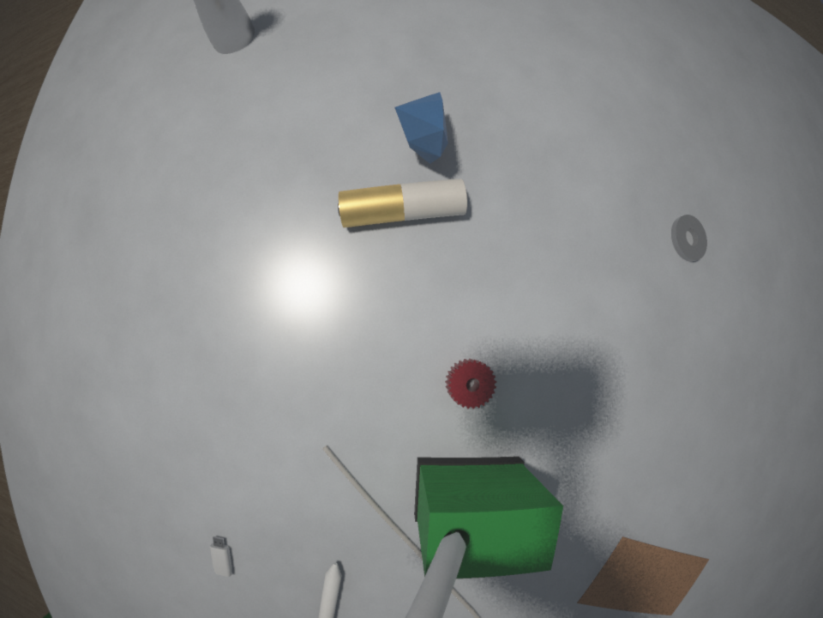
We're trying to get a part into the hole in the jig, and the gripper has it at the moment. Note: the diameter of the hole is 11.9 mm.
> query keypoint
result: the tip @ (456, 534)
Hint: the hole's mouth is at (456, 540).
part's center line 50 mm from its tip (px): (428, 608)
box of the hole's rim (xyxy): [442, 529, 469, 551]
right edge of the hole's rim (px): (469, 536)
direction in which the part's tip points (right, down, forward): [0.28, 0.05, 0.96]
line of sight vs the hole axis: 33°
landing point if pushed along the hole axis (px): (456, 532)
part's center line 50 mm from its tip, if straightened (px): (480, 608)

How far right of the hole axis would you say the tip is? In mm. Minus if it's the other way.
1

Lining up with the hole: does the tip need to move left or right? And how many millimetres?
left, 1 mm

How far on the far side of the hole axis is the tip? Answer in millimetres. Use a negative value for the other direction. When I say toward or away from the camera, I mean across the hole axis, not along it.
-4

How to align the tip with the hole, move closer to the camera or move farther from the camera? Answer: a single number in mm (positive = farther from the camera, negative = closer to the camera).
4
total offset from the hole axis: 4 mm
